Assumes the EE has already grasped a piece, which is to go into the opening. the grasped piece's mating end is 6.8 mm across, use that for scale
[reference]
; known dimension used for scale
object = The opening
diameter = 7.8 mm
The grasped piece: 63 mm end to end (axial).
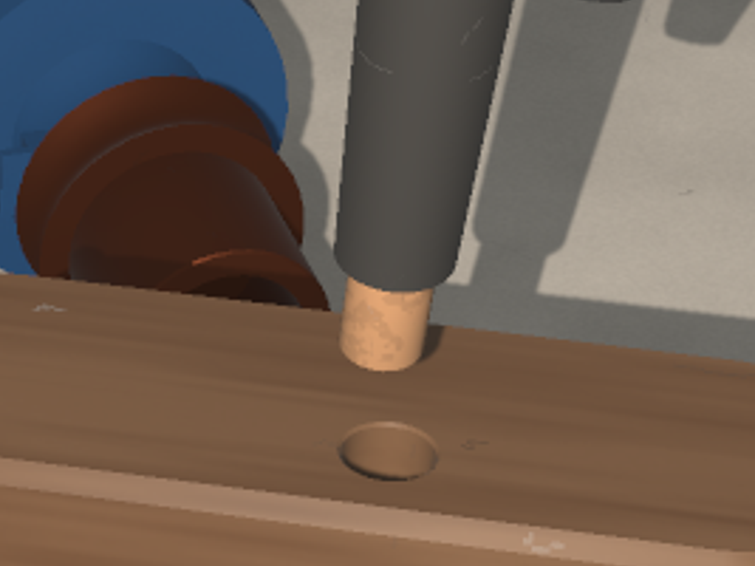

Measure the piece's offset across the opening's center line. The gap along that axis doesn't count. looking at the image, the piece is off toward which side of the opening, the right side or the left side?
the left side
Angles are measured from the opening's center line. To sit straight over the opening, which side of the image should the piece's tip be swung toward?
Right
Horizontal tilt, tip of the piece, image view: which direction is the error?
Left
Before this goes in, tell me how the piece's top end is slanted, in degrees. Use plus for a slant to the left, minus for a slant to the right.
-2.4°
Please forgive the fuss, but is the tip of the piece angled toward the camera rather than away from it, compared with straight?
No
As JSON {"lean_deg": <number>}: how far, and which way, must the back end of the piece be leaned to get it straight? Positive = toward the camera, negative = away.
{"lean_deg": -4.8}
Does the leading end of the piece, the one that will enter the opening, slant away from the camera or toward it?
away
